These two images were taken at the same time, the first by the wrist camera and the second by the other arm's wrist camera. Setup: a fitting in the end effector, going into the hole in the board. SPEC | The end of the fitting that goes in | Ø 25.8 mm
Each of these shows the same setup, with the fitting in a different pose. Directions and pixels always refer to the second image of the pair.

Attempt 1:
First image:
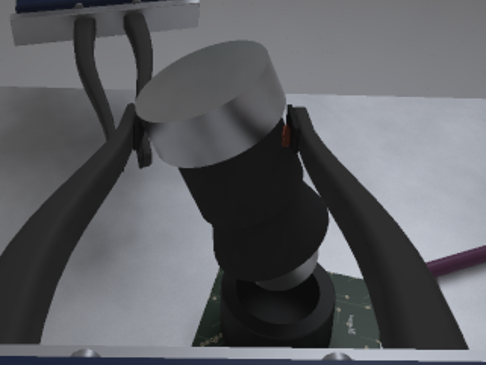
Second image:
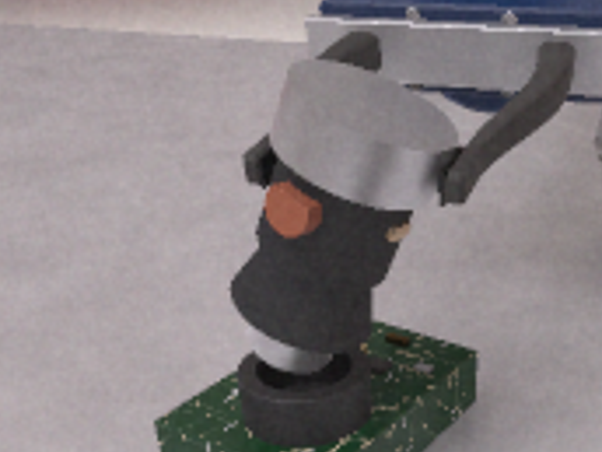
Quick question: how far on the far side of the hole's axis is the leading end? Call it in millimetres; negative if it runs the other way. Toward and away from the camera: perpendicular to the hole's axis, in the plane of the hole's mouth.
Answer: -2

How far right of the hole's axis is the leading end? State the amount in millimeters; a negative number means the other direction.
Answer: -4

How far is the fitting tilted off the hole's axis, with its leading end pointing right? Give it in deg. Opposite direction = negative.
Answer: -20.3
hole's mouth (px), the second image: (304, 365)

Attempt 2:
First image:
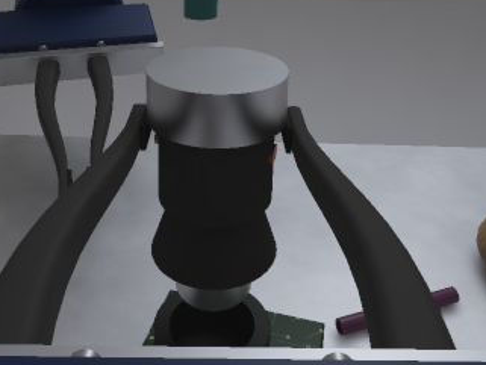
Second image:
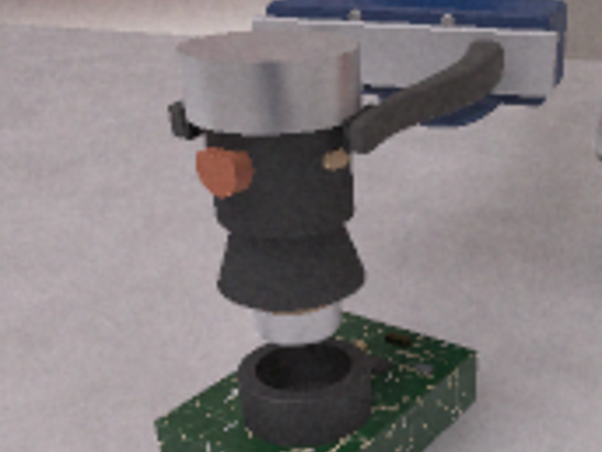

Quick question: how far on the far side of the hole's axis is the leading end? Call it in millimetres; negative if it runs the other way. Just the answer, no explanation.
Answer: -1

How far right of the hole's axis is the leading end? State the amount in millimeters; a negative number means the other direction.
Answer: -1

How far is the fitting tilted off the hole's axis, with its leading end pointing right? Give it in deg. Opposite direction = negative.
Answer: 0.0
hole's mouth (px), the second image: (304, 365)

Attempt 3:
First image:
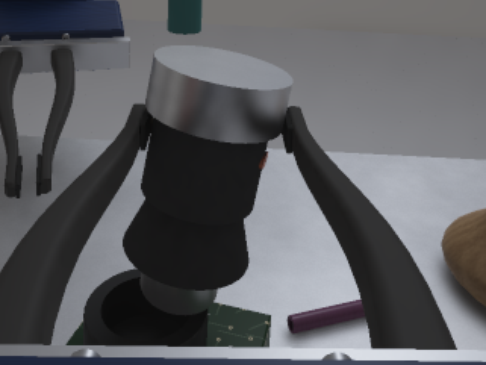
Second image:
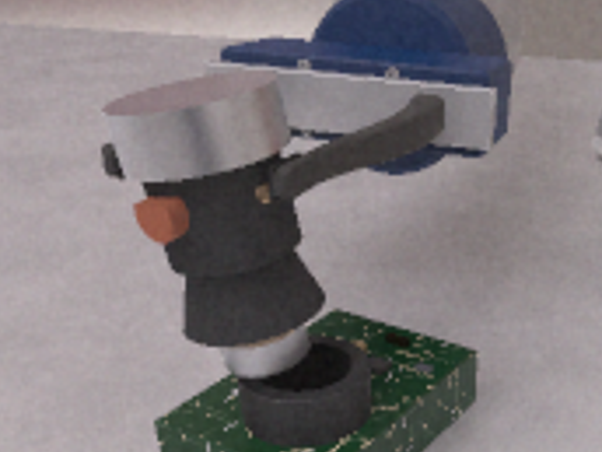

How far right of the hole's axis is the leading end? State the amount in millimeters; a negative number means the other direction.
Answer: -10

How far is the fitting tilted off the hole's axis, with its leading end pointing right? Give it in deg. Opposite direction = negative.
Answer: 8.2
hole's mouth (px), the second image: (304, 365)
